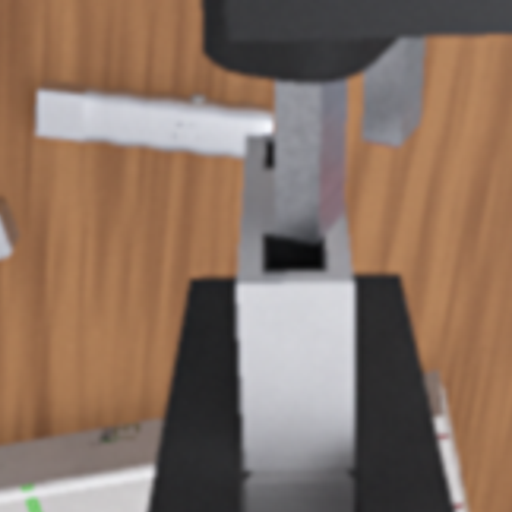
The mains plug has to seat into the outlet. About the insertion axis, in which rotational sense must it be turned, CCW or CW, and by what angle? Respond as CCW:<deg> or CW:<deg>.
CCW:22.6
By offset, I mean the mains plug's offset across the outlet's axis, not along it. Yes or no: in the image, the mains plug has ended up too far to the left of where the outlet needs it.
No
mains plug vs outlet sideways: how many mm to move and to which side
5.6 mm, left
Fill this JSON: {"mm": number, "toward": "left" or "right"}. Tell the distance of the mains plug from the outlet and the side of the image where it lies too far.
{"mm": 5.6, "toward": "right"}
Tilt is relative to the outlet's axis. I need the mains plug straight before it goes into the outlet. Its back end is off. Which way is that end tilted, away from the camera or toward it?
Toward the camera.
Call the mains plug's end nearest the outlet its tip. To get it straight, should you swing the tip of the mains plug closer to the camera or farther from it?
closer
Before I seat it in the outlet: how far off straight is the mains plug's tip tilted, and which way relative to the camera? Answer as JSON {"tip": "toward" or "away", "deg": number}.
{"tip": "away", "deg": 2.0}
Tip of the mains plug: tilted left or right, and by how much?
Left by 1.6°
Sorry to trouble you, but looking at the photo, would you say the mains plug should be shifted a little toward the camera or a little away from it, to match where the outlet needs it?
toward
